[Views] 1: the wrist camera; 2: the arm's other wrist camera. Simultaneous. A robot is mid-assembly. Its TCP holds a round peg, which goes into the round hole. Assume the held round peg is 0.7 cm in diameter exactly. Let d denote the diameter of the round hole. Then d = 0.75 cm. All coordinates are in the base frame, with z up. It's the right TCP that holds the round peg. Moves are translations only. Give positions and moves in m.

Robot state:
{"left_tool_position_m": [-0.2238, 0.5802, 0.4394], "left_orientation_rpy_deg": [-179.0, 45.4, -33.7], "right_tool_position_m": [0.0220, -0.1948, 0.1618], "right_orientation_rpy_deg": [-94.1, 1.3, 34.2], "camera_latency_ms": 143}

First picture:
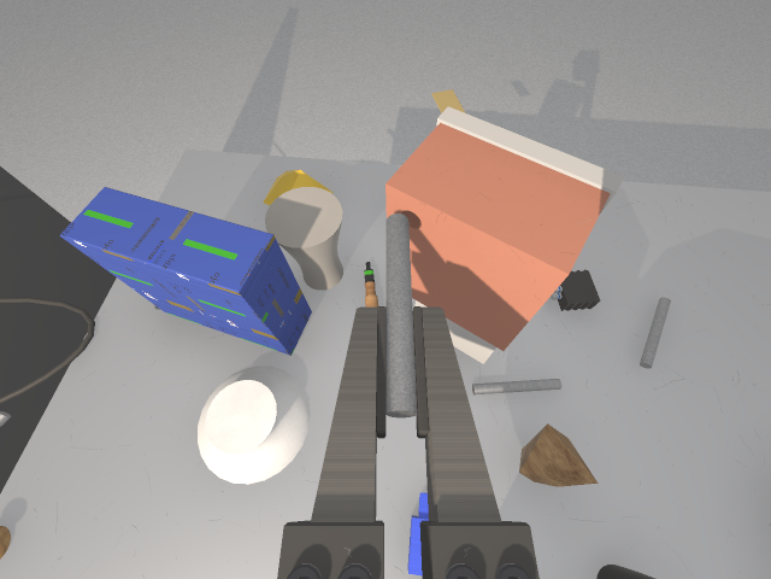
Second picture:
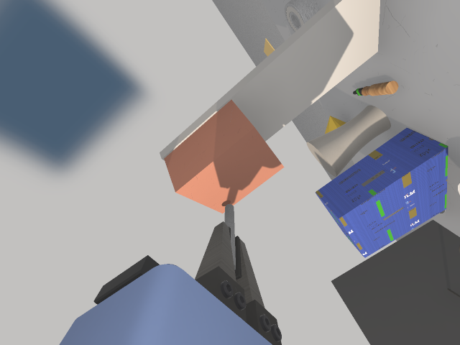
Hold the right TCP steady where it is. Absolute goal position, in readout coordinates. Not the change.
[0.0220, -0.1948, 0.1618]
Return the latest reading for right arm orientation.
[-94.1, 1.3, 34.2]
